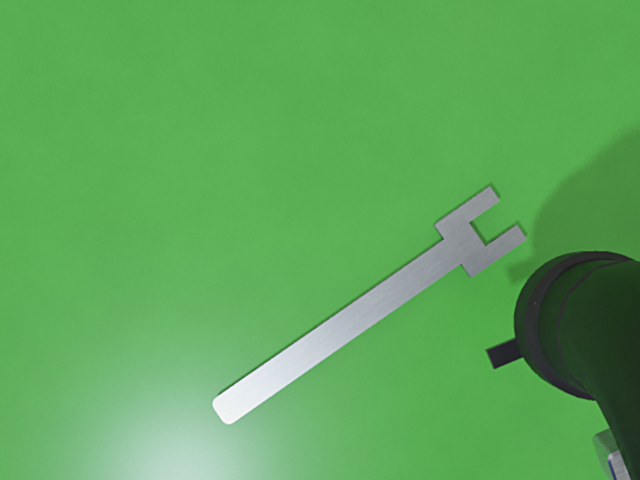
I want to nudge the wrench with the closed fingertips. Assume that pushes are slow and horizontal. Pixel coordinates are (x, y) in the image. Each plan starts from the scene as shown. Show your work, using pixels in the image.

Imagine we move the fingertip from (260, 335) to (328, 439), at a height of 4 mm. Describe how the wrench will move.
Center of mass: (376, 303)
Looking along the push, its line passes 76 mm right of the center of mass.
Pushing on the right turns it counterclockwise.
Answer: It slides, and turns counterclockwise by about 30° (seen from above).

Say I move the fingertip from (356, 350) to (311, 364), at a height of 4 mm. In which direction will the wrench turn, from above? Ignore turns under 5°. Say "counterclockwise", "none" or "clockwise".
Center of mass: (376, 303)
Looking along the push, its line passes 26 mm left of the center of mass.
The fingertip meets that side 72° from head-on, so it slides along it, and the force ends up near the center of mass.
Answer: none

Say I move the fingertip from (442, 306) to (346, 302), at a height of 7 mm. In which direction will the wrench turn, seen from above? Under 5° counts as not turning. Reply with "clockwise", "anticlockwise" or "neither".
Center of mass: (376, 303)
The line of the push goes through the center of mass.
That leaves almost no lever to turn it.
Answer: neither

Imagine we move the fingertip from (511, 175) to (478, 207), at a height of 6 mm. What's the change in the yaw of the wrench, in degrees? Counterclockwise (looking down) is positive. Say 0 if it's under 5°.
Center of mass: (376, 303)
The line of the push goes through the center of mass.
That leaves almost no lever to turn it.
Answer: 0
